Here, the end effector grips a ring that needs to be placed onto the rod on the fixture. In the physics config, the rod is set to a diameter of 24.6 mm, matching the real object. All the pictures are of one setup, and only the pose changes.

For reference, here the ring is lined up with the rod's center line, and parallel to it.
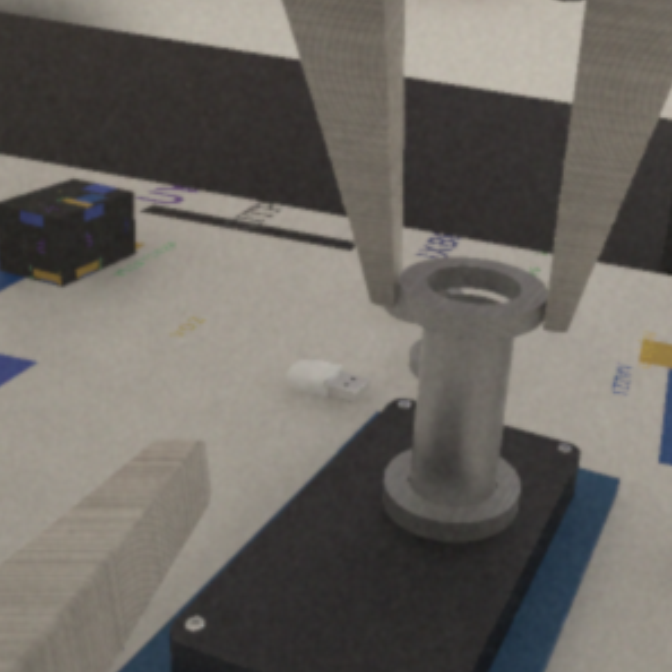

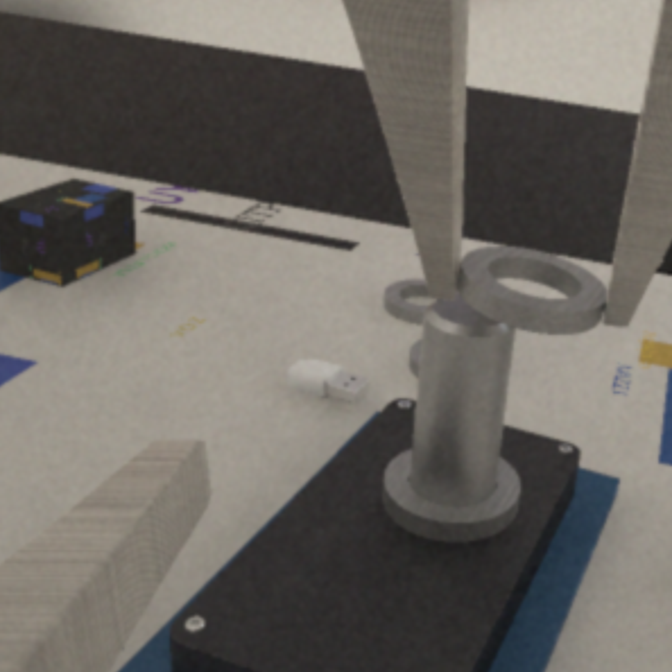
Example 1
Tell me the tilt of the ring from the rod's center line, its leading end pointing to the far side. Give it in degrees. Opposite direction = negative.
1
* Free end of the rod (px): [471, 309]
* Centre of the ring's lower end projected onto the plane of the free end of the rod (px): [527, 317]

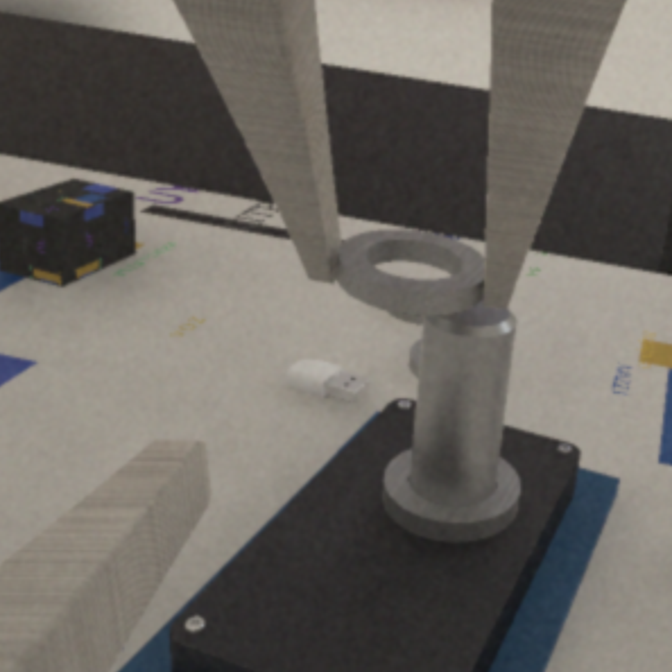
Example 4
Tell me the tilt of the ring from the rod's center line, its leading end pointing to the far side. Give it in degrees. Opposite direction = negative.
2
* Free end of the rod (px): [471, 309]
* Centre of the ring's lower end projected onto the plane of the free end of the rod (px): [409, 303]

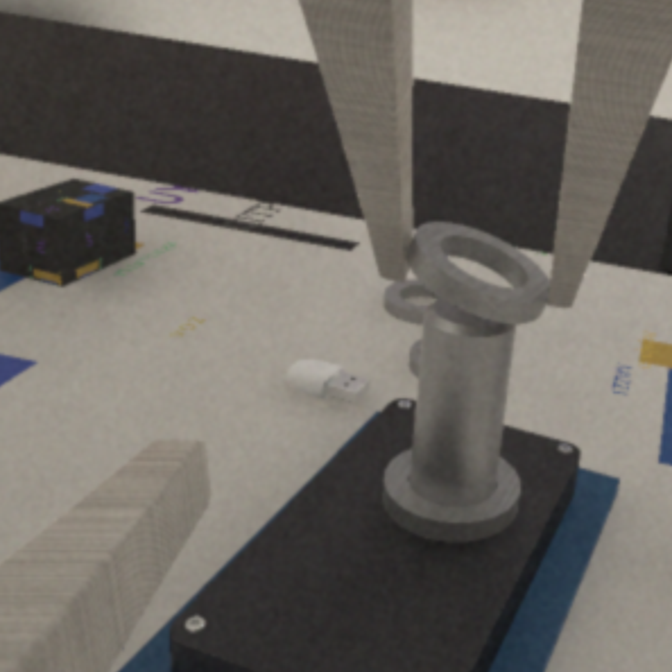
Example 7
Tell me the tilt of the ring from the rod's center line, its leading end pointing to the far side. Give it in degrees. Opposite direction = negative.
2
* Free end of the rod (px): [471, 309]
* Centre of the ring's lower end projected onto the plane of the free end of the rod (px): [472, 305]

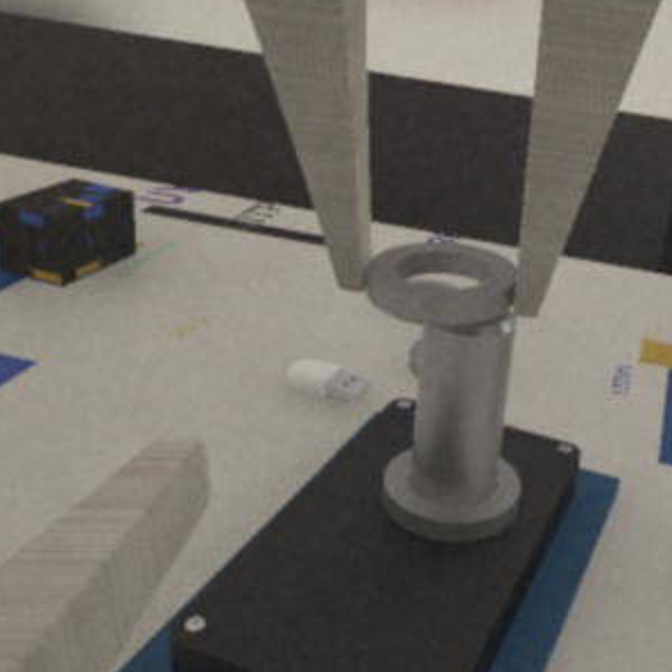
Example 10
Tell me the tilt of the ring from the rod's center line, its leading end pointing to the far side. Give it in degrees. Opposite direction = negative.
1
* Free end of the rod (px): [471, 309]
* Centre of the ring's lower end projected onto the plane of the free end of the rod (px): [440, 307]

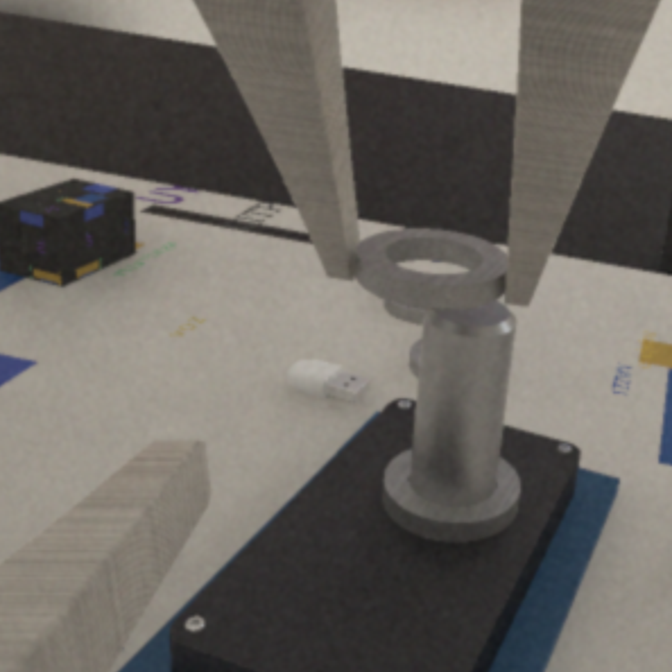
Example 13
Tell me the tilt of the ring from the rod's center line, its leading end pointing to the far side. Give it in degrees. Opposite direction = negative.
0
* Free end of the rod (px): [471, 309]
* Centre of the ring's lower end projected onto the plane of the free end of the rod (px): [429, 310]

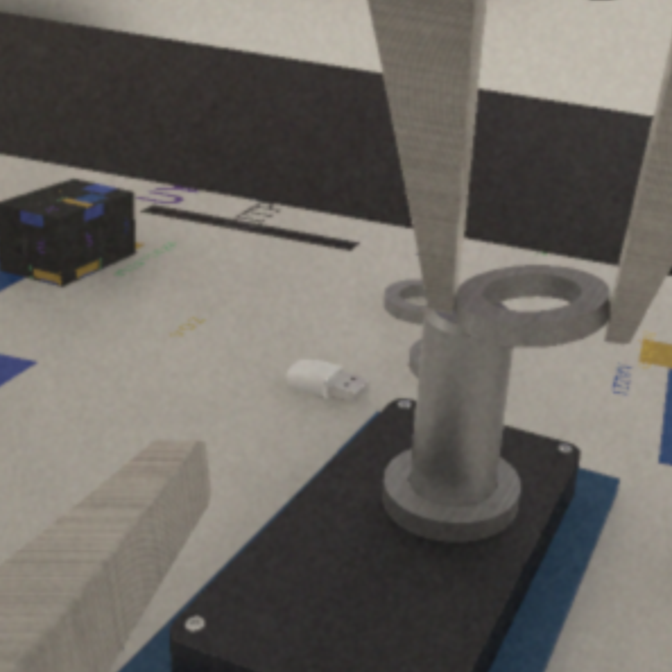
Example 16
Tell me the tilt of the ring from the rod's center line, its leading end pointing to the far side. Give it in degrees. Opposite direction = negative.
-1
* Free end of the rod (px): [471, 309]
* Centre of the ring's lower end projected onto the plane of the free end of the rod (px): [530, 330]

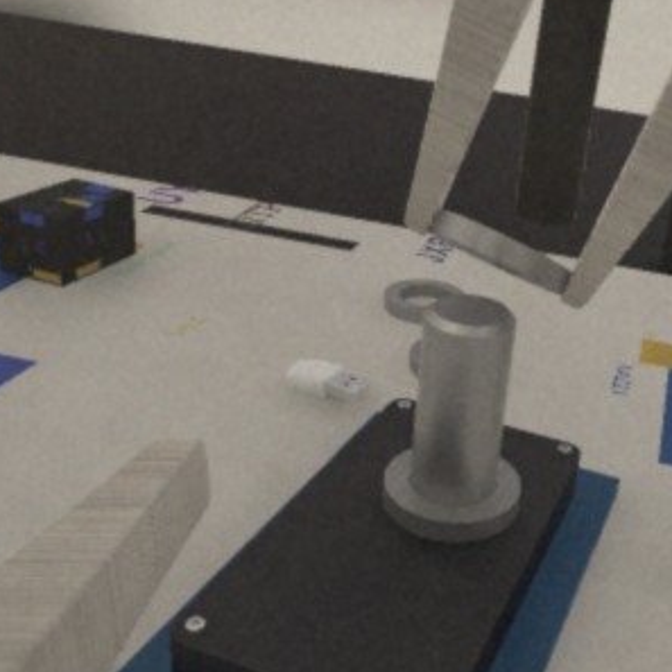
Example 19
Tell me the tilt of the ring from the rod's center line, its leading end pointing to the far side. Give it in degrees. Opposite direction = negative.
-23
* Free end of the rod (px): [471, 309]
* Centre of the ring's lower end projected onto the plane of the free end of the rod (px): [490, 304]
